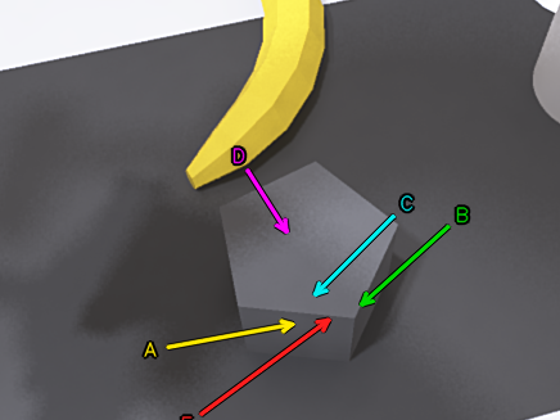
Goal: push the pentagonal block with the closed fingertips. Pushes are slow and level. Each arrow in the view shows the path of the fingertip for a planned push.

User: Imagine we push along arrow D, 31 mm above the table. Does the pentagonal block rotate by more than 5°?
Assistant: No.
